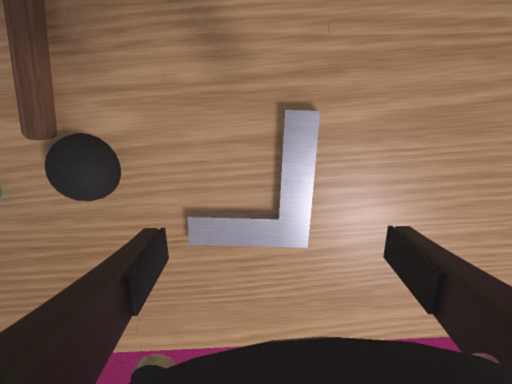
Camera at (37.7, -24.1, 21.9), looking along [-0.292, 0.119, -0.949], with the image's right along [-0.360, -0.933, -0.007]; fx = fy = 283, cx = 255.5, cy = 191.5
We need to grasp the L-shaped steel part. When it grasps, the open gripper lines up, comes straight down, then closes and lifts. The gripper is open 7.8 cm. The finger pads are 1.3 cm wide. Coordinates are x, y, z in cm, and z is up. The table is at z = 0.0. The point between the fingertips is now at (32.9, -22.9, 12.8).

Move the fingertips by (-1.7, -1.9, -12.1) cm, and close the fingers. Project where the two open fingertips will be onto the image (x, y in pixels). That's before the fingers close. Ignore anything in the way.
(246, 177) and (347, 176)

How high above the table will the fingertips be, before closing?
0.7 cm

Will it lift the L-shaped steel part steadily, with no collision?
Yes

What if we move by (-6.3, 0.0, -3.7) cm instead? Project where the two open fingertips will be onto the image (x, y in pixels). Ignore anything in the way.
(239, 306) and (382, 305)

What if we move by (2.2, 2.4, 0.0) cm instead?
(75, 212) and (300, 210)
